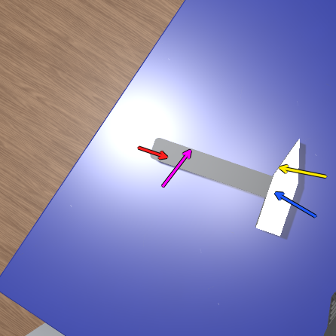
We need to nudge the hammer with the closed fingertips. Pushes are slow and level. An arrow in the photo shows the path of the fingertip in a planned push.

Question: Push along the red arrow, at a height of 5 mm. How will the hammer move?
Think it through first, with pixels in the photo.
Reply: The push goes from (139, 147) to (166, 157).
In the photo, it goes mostly right.
The center of mass is at (274, 192).
The push's line passes through the center of mass.
Pushing right, through the center of mass, slides it with almost no turn.
Answer: It slides along with almost no turn.
